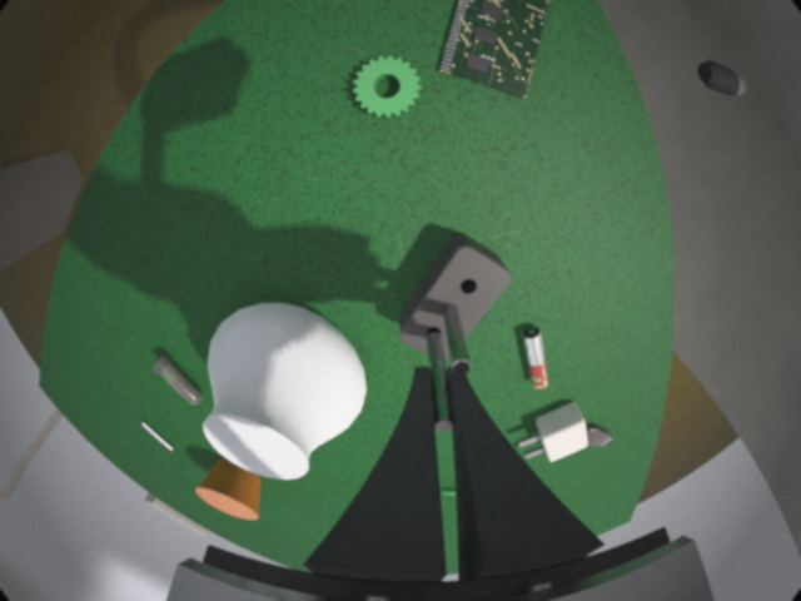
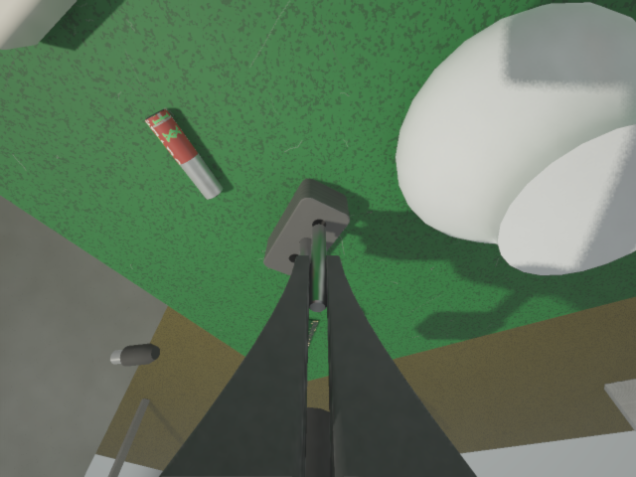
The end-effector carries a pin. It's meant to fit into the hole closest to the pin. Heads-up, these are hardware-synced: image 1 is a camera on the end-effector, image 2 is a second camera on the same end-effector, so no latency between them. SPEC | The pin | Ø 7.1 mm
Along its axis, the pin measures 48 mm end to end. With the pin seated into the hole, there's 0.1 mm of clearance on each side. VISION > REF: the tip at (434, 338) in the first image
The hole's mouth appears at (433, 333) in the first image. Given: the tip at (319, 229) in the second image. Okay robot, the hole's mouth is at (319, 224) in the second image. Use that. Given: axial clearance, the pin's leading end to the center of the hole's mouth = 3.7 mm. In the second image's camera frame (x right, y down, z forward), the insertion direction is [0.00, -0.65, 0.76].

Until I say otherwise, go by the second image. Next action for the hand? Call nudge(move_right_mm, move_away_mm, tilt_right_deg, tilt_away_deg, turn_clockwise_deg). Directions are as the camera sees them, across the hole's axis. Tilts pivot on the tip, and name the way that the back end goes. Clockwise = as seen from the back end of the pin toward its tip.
nudge(0.1, 0.0, 1, 1, 0)
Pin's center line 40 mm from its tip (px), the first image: (441, 407)
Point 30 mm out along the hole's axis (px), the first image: (437, 378)
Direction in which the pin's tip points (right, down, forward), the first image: [0.02, -0.51, 0.86]
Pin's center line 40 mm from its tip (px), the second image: (317, 290)
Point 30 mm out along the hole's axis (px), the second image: (319, 266)
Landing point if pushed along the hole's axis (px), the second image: (319, 224)
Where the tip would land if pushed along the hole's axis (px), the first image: (433, 333)
